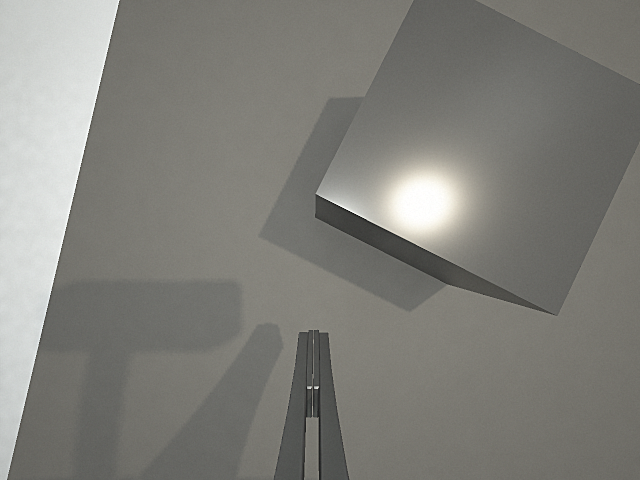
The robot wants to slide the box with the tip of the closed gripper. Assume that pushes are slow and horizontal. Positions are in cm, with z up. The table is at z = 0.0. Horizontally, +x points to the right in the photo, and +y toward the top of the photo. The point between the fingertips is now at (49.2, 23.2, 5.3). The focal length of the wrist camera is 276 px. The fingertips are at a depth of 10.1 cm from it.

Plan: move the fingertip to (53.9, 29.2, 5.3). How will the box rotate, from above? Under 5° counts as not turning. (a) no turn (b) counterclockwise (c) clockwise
a

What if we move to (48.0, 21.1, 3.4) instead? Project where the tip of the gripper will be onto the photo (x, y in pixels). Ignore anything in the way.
(287, 376)

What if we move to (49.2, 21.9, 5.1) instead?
(316, 376)

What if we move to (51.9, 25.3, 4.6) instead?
(382, 283)

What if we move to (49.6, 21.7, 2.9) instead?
(323, 357)

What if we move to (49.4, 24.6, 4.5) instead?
(319, 299)

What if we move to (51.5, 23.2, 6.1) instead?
(382, 351)

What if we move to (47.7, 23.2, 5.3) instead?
(273, 344)

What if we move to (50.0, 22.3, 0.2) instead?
(330, 327)
